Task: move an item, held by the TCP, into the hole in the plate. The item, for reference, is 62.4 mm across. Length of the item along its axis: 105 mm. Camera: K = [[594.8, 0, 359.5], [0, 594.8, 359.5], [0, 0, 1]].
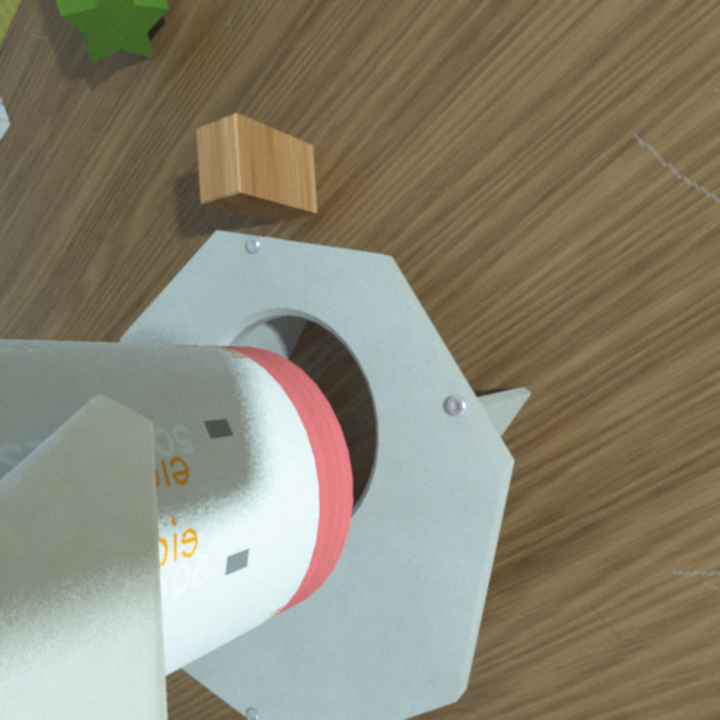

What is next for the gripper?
Move the item 11.3 mm up in the image and 15.7 mm farther from the camera. Then push it straight in.
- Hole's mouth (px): [279, 425]
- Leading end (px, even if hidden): [249, 476]
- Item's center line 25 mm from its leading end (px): [165, 495]
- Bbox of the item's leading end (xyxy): [169, 355, 349, 598]
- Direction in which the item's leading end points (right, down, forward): [0.54, 0.00, 0.84]
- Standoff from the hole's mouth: 31.1 mm
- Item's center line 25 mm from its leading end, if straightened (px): [163, 499]
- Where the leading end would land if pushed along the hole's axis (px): [327, 454]
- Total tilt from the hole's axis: 2.3°
